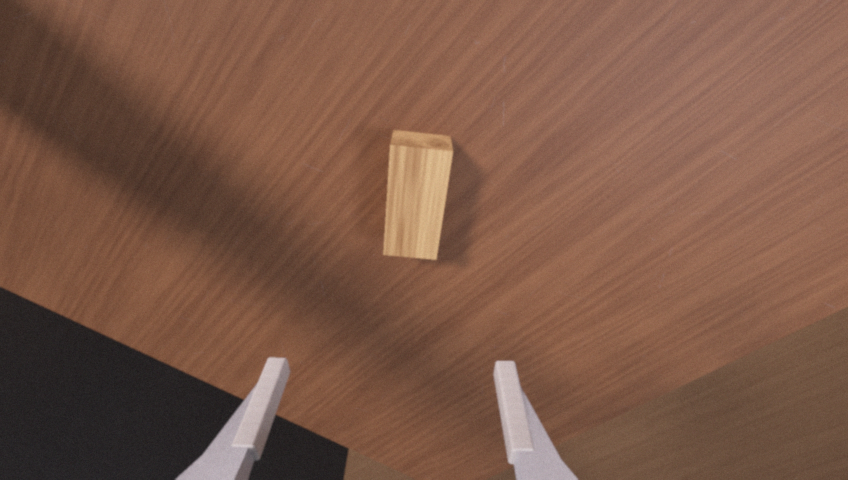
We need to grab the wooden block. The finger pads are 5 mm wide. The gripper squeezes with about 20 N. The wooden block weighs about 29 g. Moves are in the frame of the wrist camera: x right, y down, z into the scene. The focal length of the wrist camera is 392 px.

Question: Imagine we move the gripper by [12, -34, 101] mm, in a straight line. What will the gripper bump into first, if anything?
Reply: Nothing

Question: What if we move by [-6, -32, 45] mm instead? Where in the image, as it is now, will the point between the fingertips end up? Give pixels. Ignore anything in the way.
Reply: [386, 262]

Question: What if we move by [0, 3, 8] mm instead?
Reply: [393, 366]

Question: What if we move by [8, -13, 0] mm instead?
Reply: [414, 325]

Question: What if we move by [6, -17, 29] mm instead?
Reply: [412, 301]

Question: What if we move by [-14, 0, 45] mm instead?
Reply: [369, 333]

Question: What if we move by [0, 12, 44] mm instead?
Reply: [399, 361]
